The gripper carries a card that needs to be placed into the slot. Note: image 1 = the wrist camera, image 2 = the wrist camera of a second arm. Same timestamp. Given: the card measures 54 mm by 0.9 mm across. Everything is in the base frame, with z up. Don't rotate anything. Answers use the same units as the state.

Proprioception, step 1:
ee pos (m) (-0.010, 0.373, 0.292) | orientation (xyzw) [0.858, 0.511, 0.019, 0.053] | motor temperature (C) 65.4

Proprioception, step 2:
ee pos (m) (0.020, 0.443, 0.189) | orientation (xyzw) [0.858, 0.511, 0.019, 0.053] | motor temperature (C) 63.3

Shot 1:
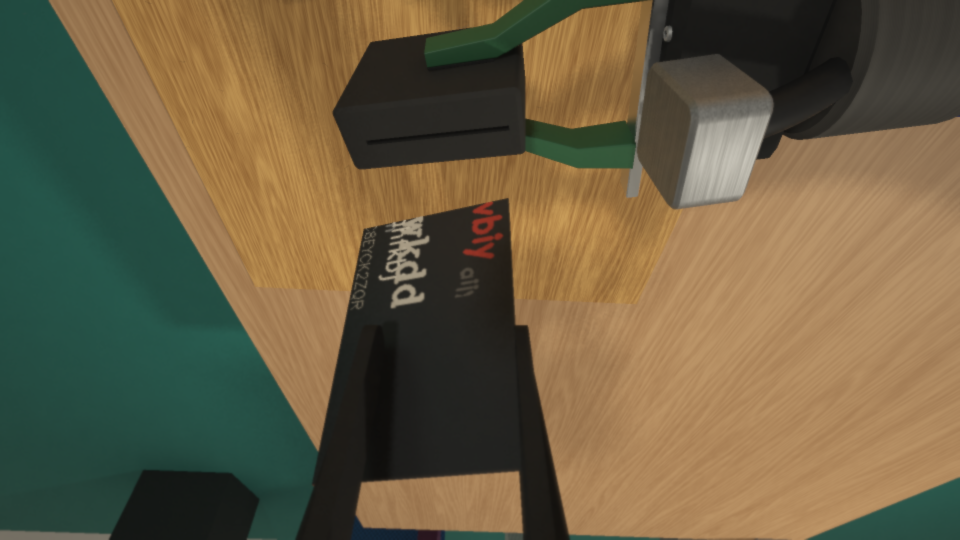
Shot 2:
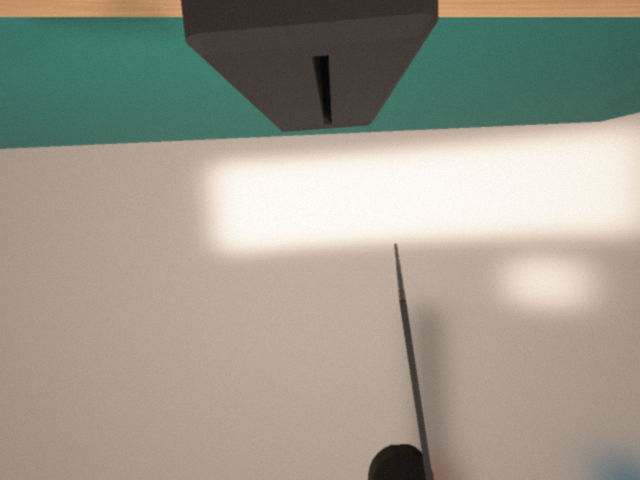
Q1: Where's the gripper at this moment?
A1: (0.020, 0.443, 0.189)

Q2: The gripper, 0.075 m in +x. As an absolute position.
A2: (0.095, 0.443, 0.189)

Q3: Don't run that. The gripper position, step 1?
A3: (-0.010, 0.373, 0.292)
